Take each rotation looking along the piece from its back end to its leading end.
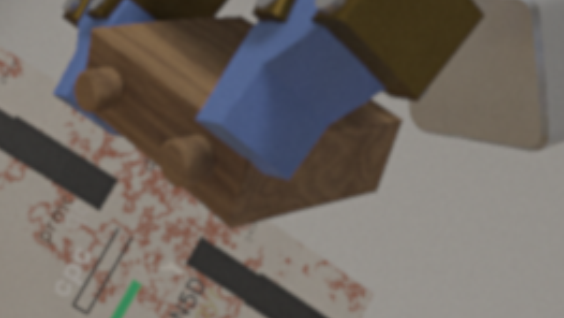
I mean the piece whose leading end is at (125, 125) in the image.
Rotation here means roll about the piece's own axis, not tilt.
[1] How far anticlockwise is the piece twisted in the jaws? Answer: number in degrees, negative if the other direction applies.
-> 23
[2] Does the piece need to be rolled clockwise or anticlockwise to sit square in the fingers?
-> clockwise
